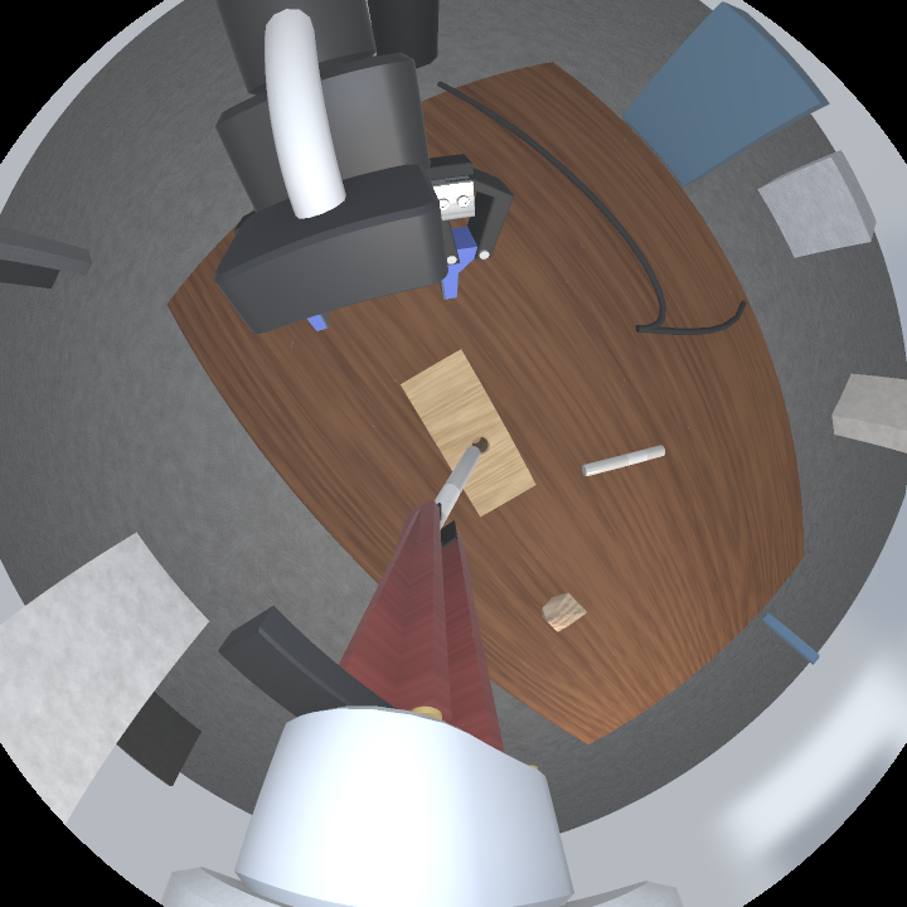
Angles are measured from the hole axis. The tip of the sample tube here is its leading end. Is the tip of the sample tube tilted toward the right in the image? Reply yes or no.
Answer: yes
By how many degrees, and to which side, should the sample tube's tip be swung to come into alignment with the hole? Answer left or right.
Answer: 23.1 degrees, left
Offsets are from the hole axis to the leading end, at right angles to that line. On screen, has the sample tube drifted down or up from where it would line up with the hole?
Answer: Down
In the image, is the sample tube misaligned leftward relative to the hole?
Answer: Yes
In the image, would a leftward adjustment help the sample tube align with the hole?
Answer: No
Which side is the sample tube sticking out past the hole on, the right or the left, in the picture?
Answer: left
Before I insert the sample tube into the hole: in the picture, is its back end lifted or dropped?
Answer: Dropped
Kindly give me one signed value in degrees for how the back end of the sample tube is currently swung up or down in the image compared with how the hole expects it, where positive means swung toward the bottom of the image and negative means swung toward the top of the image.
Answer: +20.7°
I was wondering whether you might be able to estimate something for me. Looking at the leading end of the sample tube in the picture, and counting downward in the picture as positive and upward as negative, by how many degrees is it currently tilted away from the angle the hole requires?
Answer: -20.7°
